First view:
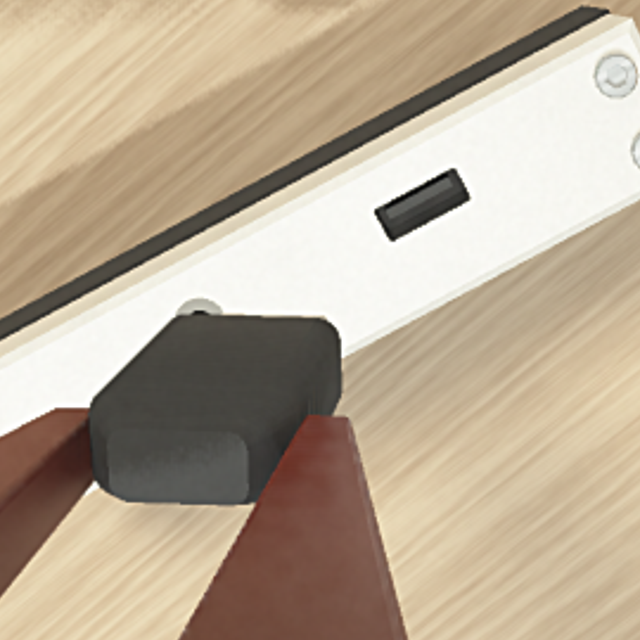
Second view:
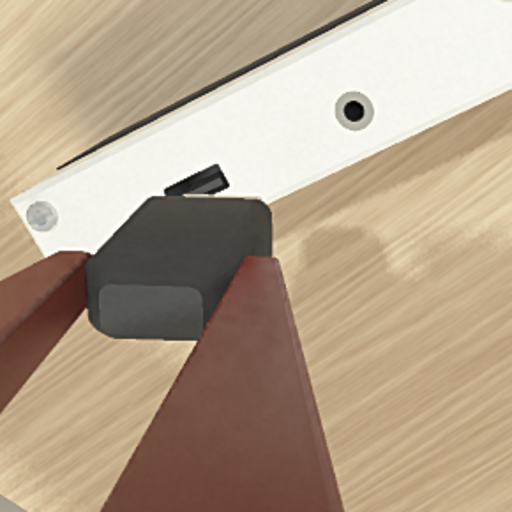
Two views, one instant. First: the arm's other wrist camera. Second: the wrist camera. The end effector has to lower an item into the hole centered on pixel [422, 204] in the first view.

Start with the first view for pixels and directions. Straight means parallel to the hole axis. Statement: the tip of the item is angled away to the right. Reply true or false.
true
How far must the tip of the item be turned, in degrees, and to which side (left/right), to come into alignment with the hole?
8 degrees, left
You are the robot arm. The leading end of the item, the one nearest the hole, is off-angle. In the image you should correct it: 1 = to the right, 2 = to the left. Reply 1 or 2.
2
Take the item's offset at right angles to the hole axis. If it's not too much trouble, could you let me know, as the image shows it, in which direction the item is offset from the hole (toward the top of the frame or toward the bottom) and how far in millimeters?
Toward the bottom of the frame, 9 mm
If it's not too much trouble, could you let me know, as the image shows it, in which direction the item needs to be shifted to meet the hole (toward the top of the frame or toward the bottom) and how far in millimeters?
Toward the top of the frame, 9 mm
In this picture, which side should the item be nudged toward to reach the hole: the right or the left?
It should be nudged toward the right.
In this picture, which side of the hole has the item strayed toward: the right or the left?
It has strayed toward the left.
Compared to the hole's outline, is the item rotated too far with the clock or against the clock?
with
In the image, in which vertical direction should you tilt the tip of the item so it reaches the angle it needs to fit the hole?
Down
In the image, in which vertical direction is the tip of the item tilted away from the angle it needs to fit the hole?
Up
